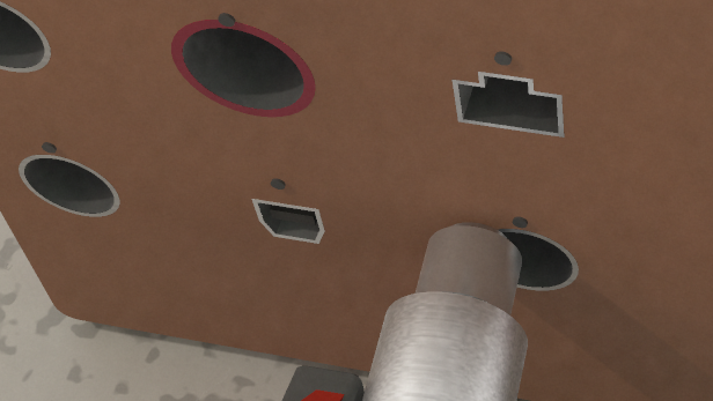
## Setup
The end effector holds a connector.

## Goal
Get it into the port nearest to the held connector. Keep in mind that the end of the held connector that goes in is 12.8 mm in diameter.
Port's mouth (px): [524, 260]
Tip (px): [477, 241]
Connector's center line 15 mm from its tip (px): [454, 338]
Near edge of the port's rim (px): [532, 235]
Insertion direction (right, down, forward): [0.21, -0.76, 0.61]
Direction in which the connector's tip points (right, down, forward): [0.17, -0.76, 0.63]

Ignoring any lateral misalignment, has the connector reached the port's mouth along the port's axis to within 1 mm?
Yes
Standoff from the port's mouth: 0.8 mm
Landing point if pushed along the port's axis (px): [479, 237]

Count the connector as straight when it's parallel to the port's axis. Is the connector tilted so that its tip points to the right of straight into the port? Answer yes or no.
no

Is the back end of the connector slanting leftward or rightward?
It slants rightward.

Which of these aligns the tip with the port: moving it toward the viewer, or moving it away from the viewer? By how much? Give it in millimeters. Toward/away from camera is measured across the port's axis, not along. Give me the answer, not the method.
2.7 mm away

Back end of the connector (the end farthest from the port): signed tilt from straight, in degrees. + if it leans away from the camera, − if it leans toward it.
-2°
